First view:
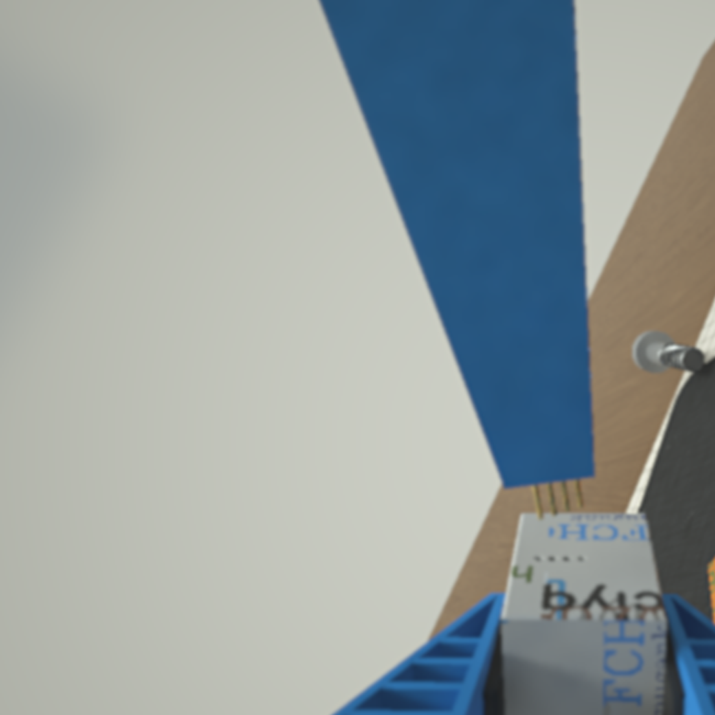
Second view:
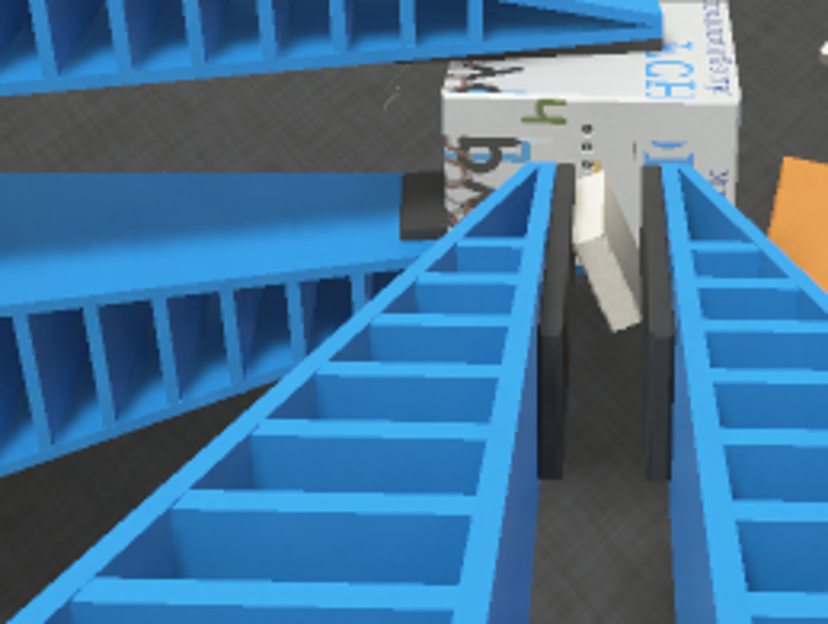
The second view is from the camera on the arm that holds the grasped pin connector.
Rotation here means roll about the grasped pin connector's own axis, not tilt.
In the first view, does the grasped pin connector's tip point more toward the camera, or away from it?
away
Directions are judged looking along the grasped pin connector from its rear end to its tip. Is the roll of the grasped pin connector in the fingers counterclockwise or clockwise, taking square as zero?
counterclockwise
